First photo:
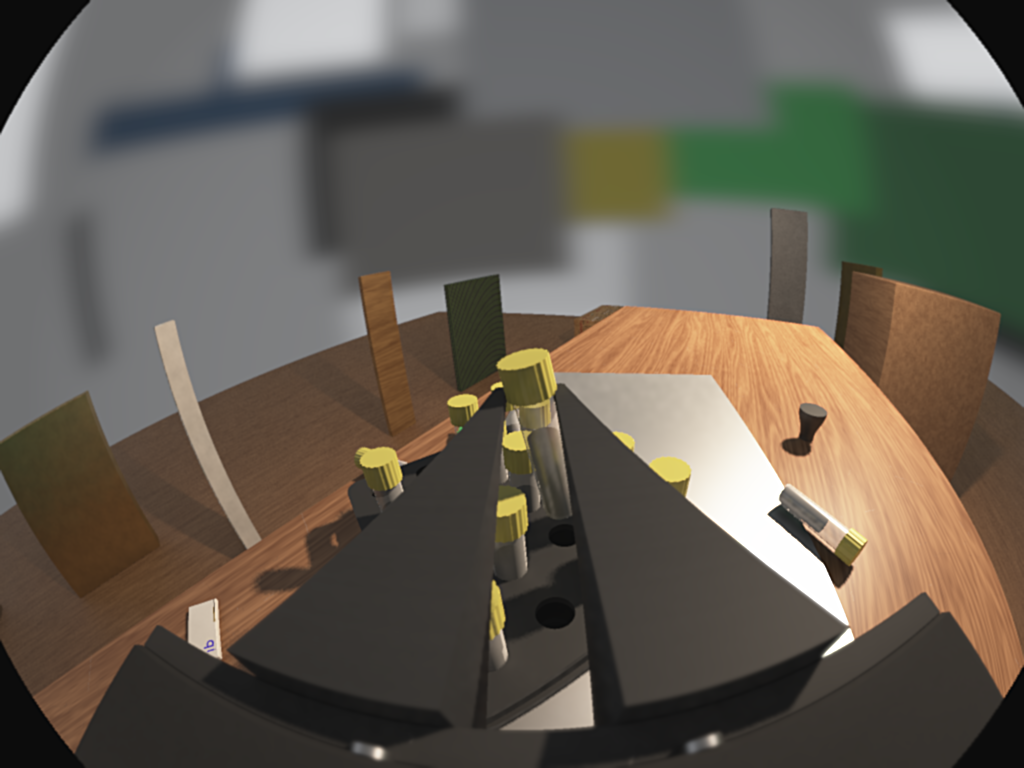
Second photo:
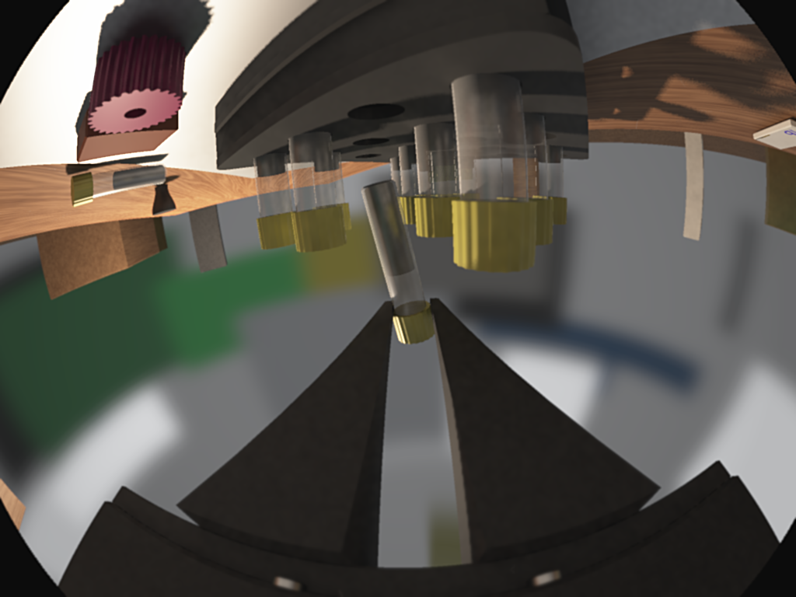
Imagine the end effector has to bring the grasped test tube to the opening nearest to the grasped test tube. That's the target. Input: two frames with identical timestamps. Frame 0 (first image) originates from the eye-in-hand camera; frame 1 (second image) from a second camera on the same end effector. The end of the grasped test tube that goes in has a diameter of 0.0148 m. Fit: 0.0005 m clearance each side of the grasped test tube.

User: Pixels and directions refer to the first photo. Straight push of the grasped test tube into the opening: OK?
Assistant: No. Swing the grasped test tube's tail end 10 degrees right and 3 degrees away from the camera, pivoting on its leading end. Move the grasped test tube 1.4 mm right and 1.9 mm away from the camera. Then guide it straight in.
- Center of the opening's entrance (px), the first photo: [564, 535]
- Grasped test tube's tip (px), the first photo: [561, 508]
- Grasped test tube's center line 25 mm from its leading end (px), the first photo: [550, 465]
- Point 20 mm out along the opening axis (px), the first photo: [564, 504]
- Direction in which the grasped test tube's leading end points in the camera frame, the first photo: [0.25, 0.89, 0.39]
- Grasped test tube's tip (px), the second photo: [377, 183]
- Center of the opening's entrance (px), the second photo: [371, 141]
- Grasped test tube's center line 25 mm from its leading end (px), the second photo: [392, 239]
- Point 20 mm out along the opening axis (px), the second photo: [374, 186]
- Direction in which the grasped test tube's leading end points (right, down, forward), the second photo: [-0.25, -0.91, -0.33]
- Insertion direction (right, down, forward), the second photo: [-0.07, -0.92, -0.38]
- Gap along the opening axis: 19.1 mm
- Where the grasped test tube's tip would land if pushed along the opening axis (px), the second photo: [374, 140]
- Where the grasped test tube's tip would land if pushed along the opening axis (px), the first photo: [561, 538]
